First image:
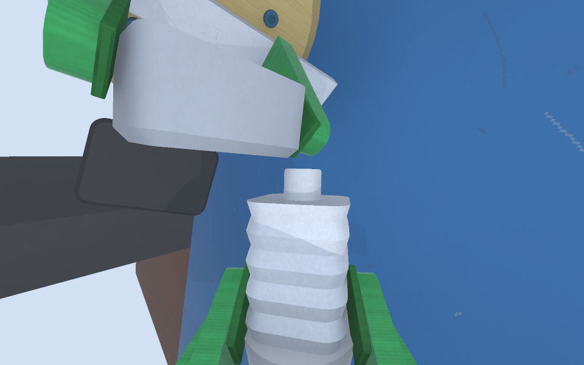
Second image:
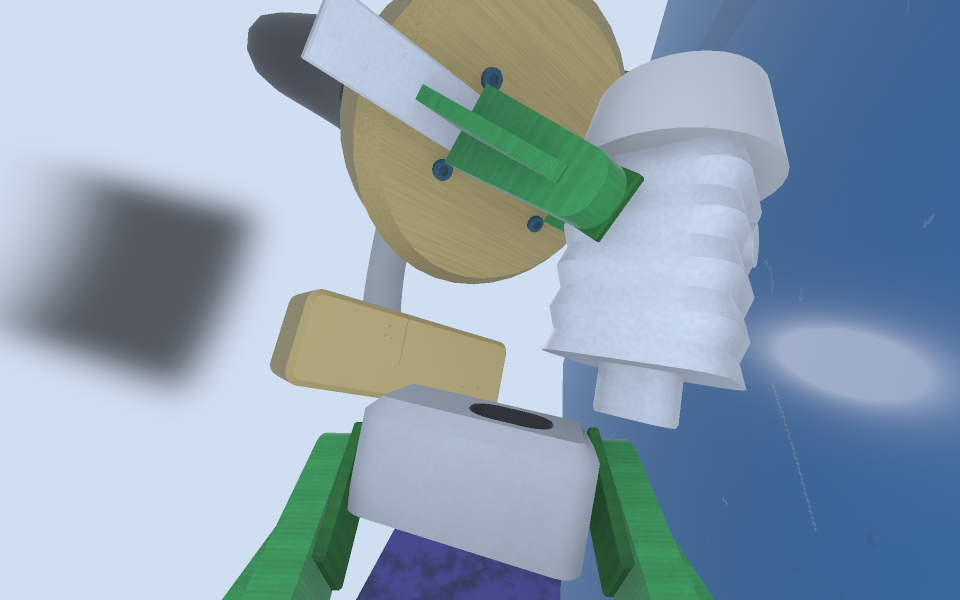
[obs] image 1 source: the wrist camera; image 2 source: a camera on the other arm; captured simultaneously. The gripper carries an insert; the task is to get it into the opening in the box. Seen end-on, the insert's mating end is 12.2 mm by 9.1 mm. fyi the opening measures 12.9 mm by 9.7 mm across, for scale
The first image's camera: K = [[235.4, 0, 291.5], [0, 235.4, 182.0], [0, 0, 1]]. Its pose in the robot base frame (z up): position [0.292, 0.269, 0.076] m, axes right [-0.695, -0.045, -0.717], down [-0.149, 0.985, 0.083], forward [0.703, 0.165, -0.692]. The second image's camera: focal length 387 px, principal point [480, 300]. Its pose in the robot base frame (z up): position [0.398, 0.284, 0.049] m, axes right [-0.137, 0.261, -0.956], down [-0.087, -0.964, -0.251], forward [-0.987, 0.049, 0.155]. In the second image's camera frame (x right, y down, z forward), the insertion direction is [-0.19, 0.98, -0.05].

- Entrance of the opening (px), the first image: [234, 152]
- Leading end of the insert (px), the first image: [303, 169]
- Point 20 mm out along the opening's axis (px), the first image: [227, 239]
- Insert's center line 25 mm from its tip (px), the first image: [301, 262]
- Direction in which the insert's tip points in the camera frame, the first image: [0.02, -1.00, -0.03]
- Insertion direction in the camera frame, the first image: [0.11, -0.99, -0.12]
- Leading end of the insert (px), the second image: [633, 419]
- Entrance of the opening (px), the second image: [510, 415]
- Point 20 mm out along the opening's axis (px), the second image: [534, 286]
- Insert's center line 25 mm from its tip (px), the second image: [653, 266]
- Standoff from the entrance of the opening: 3 mm
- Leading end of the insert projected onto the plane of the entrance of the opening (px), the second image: [630, 436]
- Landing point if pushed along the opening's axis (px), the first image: [304, 159]

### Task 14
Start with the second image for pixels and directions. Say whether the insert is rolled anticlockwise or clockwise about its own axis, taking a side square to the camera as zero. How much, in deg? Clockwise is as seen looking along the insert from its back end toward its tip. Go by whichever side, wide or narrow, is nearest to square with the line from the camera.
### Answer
Clockwise, 18°

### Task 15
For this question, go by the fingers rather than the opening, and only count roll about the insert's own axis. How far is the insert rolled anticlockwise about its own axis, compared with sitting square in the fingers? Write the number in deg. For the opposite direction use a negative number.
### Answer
10

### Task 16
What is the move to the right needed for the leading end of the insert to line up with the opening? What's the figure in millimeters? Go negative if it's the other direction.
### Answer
-18

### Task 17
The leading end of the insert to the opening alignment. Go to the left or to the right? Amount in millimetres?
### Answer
Left, 18 mm

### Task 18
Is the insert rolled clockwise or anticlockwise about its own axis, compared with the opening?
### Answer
Clockwise

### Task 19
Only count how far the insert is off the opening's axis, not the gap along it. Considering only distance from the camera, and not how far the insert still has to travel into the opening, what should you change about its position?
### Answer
Move it closer to the camera

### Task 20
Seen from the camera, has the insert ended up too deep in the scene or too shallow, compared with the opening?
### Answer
Too deep

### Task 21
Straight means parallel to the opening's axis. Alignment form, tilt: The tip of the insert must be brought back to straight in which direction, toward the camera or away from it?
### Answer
The tip must be brought back 7° away from the camera.

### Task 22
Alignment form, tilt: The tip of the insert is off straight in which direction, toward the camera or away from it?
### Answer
The tip is off straight by 7° toward the camera.
